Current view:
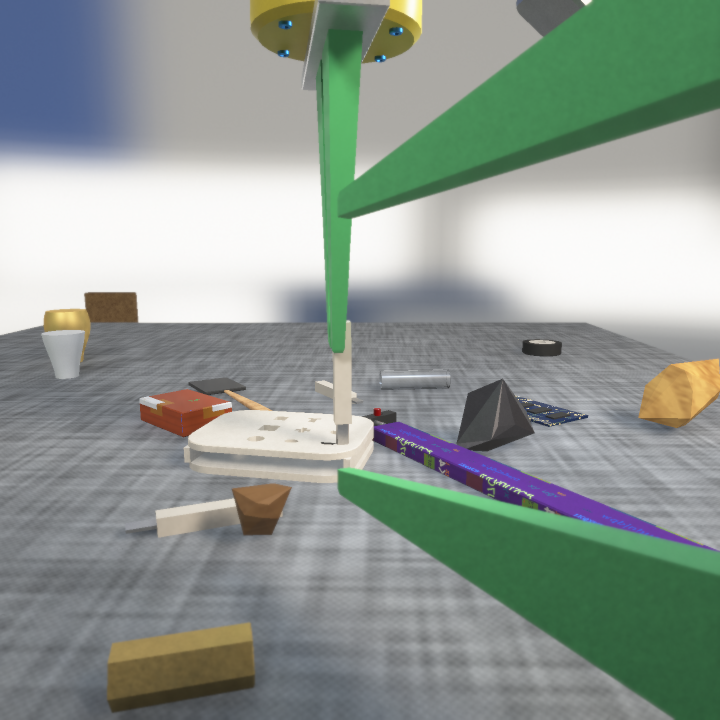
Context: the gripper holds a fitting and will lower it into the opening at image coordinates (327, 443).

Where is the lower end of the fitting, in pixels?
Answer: (342, 444)
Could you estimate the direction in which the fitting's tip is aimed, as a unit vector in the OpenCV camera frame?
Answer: [0.00, 0.98, 0.18]
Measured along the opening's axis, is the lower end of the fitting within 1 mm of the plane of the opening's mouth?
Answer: yes
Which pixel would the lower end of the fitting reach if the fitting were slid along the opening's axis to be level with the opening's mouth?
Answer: (342, 444)
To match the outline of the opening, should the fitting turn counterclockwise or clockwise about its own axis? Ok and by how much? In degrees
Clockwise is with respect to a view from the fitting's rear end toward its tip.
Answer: Unclear from this view: probably between 46 deg clockwise and 11 deg clockwise. A closer look or another angle would help.
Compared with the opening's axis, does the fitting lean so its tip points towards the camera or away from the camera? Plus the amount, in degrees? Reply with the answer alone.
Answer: 0 deg
